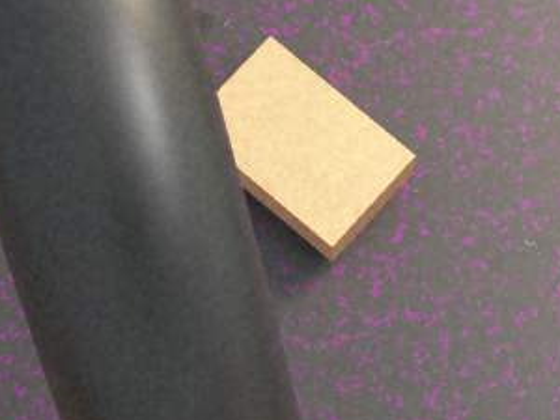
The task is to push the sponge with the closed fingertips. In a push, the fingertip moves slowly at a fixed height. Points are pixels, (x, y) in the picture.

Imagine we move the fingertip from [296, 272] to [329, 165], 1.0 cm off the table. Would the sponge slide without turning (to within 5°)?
No.
